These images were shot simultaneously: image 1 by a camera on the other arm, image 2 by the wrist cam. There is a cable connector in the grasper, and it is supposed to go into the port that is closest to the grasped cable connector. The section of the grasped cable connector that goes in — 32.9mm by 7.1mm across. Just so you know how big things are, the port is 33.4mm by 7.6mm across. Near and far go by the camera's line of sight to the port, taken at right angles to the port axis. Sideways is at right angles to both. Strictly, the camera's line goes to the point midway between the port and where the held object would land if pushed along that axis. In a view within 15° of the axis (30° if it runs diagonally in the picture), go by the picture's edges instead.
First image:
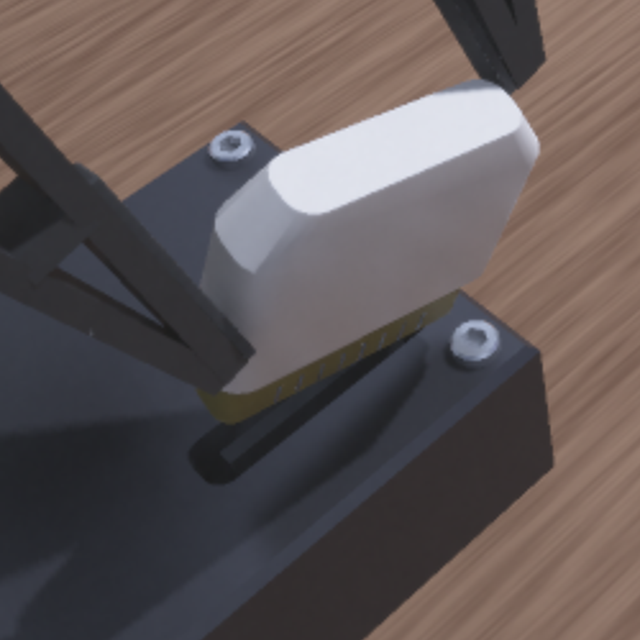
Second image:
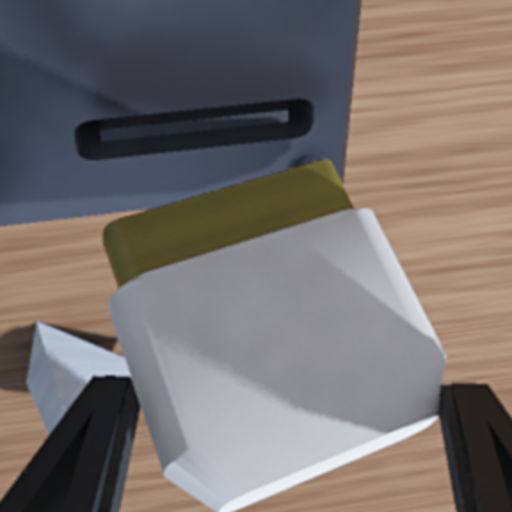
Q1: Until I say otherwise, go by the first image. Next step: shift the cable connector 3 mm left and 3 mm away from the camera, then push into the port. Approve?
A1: Not yet. Swing the cable connector's tail end 19° left and 10° away from the camera, pivoting on its leading end. Twist it 4° counterclockwise, as seen from its tail end. Then make that move, and push it straight in.

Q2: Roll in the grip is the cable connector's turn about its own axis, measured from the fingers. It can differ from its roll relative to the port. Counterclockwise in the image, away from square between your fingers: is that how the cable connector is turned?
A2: No

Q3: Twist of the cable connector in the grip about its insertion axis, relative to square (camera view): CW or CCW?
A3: CW

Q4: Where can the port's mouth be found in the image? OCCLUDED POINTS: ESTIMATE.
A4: (311, 384)

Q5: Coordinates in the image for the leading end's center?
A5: (330, 343)

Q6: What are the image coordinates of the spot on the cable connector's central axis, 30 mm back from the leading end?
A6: (387, 180)

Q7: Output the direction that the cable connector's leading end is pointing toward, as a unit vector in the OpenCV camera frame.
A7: [-0.31, 0.62, 0.72]

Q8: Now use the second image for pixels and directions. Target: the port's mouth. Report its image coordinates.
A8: (196, 129)

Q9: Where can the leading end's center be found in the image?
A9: (220, 199)

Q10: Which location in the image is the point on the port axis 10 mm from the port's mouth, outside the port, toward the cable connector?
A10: (205, 181)

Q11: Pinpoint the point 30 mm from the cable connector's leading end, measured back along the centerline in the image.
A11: (311, 414)

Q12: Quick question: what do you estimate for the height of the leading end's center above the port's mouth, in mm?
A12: 10 mm

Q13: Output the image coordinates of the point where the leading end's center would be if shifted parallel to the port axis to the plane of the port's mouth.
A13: (210, 148)

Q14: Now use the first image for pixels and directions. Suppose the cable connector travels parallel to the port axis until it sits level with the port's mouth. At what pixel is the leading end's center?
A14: (345, 393)

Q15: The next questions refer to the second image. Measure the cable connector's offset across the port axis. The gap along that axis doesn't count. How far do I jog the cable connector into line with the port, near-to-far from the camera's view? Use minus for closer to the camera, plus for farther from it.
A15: -4 mm
